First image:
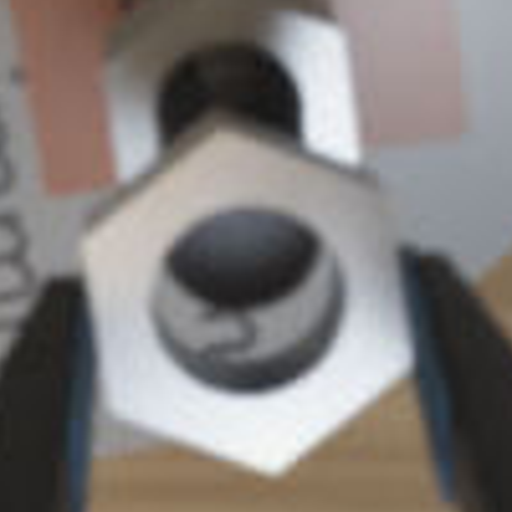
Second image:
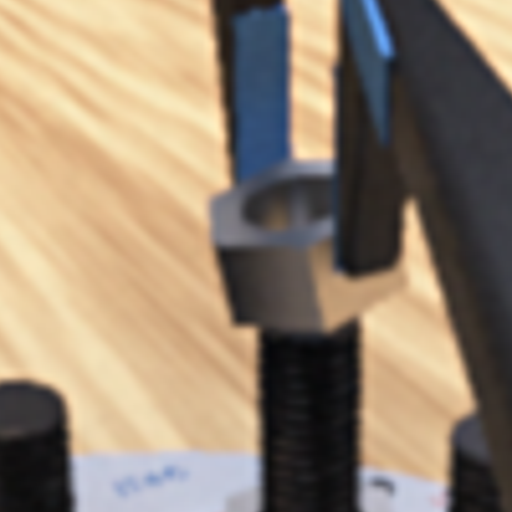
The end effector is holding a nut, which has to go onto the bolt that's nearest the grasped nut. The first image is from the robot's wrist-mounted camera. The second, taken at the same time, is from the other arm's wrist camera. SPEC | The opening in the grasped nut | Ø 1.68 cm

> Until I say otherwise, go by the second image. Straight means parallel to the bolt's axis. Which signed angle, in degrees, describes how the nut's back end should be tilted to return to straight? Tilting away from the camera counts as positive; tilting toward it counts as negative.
+4°
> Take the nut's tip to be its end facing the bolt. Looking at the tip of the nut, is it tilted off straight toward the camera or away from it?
Away
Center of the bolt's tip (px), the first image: (240, 239)
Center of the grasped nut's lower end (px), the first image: (240, 269)
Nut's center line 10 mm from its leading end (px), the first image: (246, 293)
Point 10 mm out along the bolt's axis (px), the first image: (244, 282)
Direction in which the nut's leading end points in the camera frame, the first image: [-0.06, -0.21, 0.98]
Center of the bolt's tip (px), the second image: (309, 312)
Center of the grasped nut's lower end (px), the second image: (316, 283)
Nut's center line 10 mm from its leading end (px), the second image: (302, 223)
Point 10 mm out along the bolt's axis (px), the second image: (308, 249)
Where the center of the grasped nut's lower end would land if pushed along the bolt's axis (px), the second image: (316, 311)
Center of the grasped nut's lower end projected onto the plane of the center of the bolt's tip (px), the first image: (238, 250)
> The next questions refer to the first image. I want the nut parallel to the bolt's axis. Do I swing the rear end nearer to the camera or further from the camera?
Further
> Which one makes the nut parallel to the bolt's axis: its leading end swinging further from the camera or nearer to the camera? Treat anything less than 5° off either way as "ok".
Nearer
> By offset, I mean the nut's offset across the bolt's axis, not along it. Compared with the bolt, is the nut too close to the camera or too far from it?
Too far
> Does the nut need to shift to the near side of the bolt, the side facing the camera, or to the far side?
near
